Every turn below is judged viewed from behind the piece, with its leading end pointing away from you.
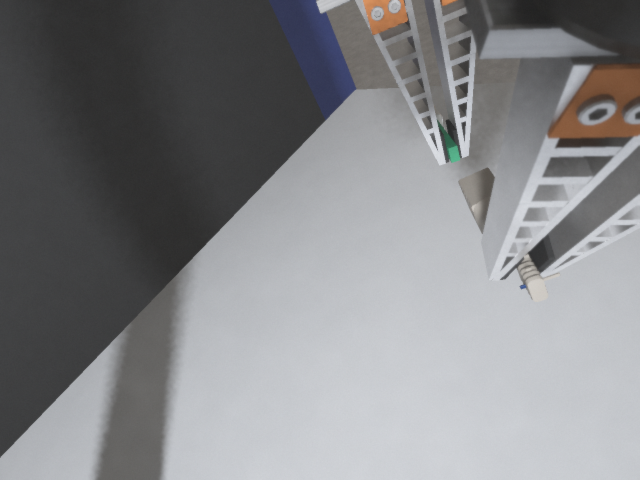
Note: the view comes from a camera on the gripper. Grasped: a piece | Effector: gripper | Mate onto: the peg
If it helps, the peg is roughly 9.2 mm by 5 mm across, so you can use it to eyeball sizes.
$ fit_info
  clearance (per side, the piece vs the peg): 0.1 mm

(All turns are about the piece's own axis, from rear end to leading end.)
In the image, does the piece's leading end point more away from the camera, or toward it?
away

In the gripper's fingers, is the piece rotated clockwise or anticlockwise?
anticlockwise
